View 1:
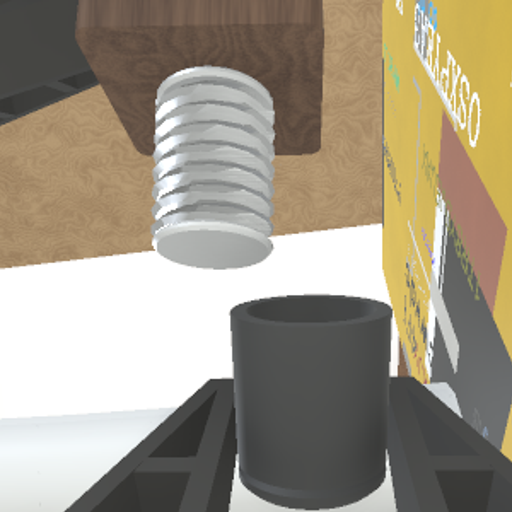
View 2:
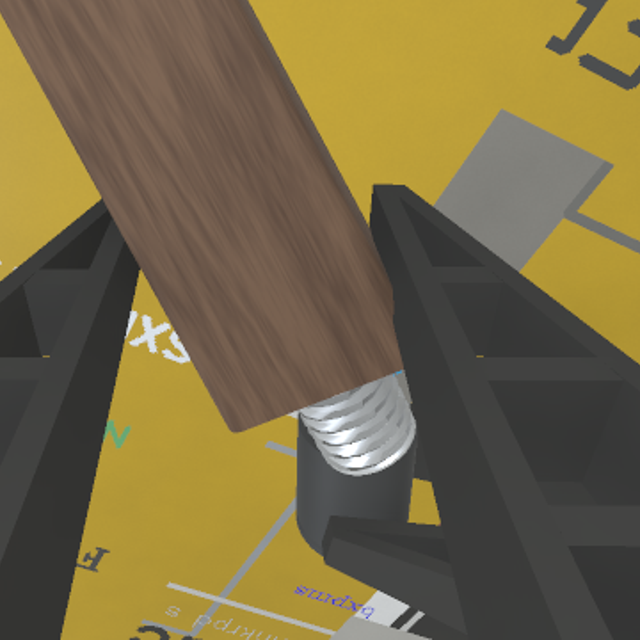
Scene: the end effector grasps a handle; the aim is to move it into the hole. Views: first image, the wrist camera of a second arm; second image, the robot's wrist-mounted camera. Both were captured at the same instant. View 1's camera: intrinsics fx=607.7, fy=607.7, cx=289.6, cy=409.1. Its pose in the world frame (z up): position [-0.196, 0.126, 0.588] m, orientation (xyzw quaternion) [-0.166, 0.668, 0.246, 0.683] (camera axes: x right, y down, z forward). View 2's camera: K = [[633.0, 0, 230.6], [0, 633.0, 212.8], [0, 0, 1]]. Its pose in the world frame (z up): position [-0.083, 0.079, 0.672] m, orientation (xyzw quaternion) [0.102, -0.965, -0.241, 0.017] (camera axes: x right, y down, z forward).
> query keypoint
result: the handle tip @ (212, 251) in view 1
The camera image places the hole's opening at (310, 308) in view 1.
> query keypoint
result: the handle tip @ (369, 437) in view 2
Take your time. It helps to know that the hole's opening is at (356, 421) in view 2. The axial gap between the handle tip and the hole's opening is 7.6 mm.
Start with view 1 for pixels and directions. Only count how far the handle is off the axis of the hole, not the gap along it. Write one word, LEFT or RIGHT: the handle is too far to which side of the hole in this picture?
LEFT
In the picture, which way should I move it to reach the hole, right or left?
right
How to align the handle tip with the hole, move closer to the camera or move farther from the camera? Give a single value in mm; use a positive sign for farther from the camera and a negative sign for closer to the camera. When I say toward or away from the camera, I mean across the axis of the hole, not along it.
-1
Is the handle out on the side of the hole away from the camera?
Yes
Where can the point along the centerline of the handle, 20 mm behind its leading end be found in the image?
(215, 105)
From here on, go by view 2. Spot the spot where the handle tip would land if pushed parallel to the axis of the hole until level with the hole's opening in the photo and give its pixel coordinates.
(366, 474)
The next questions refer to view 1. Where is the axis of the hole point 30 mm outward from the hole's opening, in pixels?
(308, 50)
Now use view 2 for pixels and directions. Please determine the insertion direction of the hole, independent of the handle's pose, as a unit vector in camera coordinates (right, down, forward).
[0.03, 0.92, 0.38]
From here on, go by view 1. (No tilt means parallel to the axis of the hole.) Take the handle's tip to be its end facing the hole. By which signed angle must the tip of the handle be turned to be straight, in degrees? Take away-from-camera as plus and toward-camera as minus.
+26°
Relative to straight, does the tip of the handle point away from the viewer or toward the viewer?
toward
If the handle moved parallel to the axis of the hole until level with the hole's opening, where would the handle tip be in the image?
(216, 309)
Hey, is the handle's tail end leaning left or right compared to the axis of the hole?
Right
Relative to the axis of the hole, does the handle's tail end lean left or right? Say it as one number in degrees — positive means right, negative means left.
3
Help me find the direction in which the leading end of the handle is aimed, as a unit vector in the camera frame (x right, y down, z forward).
[-0.01, 1.00, -0.09]
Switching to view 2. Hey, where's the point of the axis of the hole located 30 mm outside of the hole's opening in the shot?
(366, 275)
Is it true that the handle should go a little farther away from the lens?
Yes
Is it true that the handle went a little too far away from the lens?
No
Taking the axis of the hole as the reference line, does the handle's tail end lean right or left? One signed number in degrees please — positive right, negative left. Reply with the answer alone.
-25
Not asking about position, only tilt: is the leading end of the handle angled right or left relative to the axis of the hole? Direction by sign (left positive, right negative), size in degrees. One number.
-25
